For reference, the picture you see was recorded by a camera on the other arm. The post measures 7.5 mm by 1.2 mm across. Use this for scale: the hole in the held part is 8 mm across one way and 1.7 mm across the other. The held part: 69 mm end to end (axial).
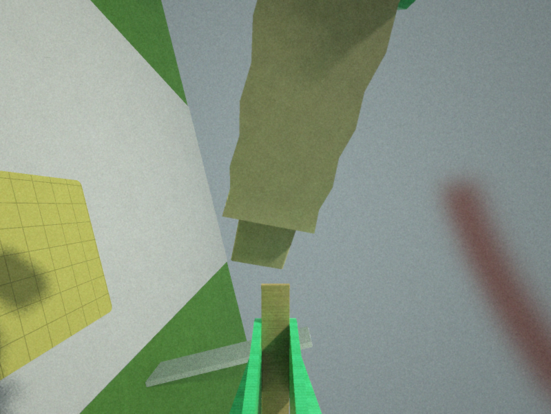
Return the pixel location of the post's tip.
(275, 284)

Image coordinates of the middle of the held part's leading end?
(257, 256)

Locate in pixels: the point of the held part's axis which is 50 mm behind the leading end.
(315, 38)

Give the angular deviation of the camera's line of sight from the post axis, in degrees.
68°

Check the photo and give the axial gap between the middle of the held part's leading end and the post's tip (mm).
7.6 mm

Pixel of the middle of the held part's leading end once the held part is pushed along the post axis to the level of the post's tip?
(257, 284)

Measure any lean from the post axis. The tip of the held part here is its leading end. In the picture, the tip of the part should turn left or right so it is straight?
right

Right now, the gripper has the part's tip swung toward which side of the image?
Left

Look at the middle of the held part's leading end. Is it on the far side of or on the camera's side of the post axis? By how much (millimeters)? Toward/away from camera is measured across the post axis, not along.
Far side, 0.3 mm

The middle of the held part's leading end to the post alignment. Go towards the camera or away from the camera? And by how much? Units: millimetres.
Towards, 0.3 mm

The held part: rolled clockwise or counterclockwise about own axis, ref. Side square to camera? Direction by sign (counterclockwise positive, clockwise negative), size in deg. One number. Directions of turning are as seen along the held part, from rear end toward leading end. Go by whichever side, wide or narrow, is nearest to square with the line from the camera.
+7

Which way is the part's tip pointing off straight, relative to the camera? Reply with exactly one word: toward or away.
away

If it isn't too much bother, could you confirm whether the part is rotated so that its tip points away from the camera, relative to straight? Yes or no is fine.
Yes

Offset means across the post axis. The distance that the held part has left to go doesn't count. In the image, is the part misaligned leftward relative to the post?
Yes

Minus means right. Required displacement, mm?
-4.6 mm
